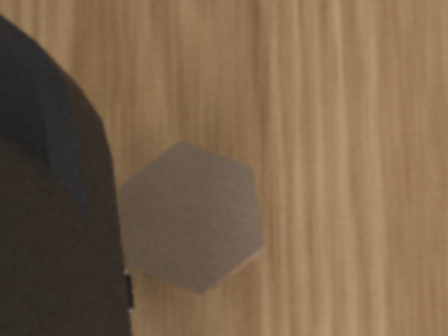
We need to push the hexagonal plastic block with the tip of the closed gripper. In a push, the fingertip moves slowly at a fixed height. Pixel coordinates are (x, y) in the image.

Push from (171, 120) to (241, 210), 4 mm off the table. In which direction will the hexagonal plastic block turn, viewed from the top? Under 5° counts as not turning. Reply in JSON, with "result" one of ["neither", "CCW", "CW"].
{"result": "CW"}
